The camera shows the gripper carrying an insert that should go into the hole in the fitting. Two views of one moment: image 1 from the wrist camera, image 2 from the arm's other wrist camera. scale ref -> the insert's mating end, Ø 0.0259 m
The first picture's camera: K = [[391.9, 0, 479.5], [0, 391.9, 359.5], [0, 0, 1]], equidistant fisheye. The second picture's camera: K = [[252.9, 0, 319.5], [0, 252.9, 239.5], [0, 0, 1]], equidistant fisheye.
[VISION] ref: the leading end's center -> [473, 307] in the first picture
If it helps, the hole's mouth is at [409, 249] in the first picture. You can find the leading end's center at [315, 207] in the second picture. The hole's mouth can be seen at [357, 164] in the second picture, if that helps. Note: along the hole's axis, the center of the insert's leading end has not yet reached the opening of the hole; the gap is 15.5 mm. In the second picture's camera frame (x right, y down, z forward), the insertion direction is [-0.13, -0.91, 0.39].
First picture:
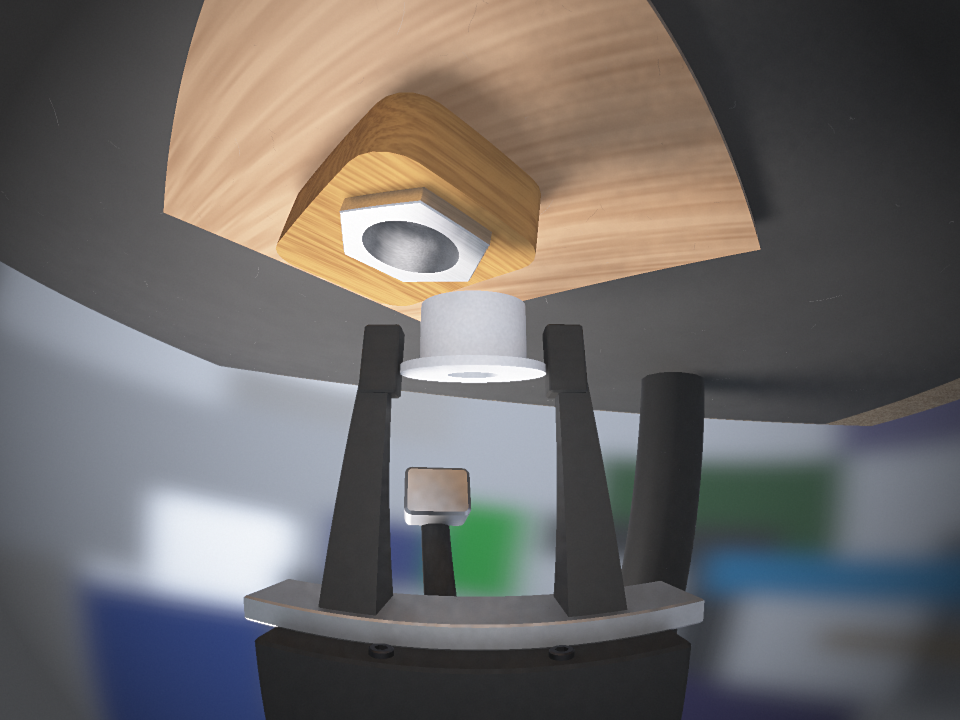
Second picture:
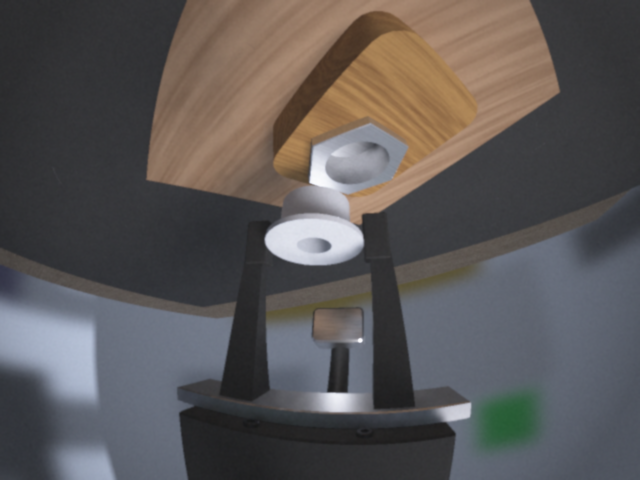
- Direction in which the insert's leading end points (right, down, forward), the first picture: [0.00, -0.99, 0.15]
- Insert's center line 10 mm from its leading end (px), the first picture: [473, 346]
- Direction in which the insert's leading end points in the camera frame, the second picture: [0.03, -0.88, 0.48]
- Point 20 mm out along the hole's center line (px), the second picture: [368, 205]
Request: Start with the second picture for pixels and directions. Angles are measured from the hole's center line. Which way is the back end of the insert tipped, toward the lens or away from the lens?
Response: Toward the lens
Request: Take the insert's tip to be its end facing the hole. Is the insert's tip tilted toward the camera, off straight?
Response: No.
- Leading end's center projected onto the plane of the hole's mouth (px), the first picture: [481, 254]
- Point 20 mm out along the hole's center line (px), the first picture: [393, 316]
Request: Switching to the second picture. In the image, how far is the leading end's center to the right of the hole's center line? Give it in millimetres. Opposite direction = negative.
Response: -19.9
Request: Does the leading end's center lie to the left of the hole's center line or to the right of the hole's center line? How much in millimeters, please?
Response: 19.9 mm left
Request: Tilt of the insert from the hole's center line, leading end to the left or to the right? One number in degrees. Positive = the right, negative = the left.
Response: 8
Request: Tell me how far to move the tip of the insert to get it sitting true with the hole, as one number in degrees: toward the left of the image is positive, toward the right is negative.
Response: 8°
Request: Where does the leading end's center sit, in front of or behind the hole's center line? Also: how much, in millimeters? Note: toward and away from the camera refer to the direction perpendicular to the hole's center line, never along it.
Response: 1.2 mm behind
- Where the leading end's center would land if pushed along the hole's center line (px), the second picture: [311, 176]
